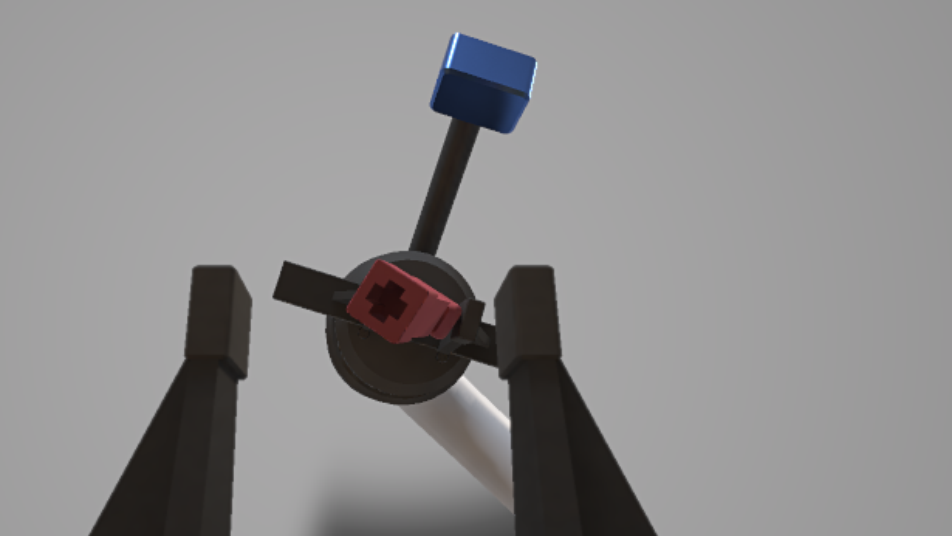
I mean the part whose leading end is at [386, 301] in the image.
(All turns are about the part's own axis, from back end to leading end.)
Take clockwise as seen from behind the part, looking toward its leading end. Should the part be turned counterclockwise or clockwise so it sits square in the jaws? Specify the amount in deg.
clockwise, 16°

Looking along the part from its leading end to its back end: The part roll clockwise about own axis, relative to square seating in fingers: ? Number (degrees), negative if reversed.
16

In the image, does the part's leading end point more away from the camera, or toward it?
toward

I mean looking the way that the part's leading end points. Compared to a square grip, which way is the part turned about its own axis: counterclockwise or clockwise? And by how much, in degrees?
counterclockwise, 16°
